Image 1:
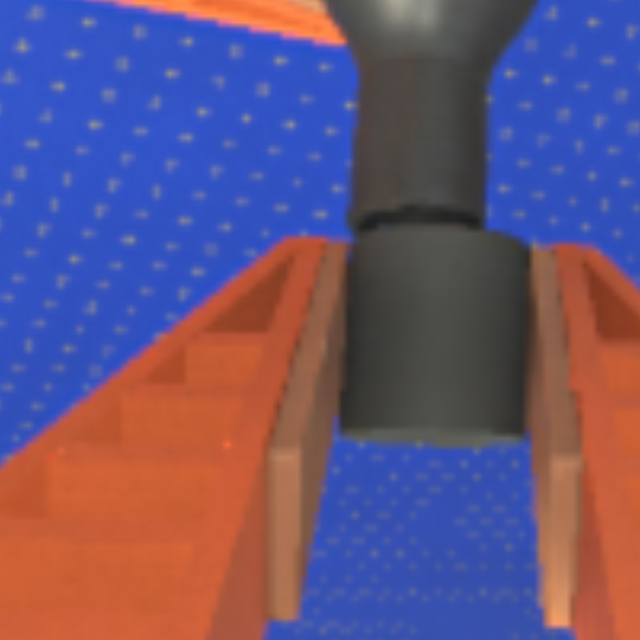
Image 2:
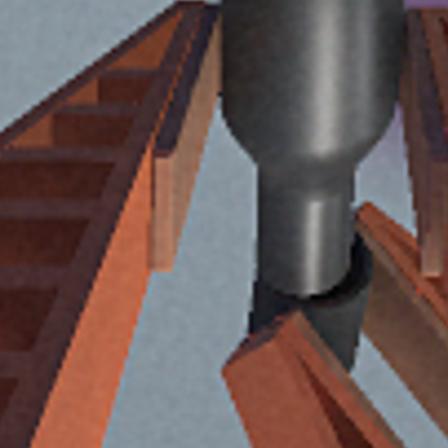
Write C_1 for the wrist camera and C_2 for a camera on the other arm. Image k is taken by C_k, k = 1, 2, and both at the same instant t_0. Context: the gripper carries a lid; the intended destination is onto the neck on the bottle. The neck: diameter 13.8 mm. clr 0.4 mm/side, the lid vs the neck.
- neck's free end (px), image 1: (416, 230)
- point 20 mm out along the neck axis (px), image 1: (404, 445)
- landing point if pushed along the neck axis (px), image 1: (441, 227)
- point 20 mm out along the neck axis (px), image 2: (299, 366)
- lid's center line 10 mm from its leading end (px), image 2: (307, 309)
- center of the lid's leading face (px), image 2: (316, 258)

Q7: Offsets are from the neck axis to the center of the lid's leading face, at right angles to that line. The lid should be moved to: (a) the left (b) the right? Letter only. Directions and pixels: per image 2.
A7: a

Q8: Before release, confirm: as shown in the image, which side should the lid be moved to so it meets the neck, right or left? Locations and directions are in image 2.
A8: Left

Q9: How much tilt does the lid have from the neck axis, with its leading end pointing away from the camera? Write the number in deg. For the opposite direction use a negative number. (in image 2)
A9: -3

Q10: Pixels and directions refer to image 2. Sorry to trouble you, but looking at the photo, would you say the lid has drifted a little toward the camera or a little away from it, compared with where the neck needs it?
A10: away
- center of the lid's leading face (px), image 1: (441, 244)
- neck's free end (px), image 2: (303, 258)
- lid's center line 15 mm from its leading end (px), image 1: (433, 408)
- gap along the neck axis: 1.7 mm
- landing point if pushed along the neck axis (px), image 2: (316, 249)

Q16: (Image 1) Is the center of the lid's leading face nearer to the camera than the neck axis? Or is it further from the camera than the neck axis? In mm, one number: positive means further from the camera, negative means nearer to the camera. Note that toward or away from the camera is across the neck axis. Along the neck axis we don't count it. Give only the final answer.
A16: -0.9
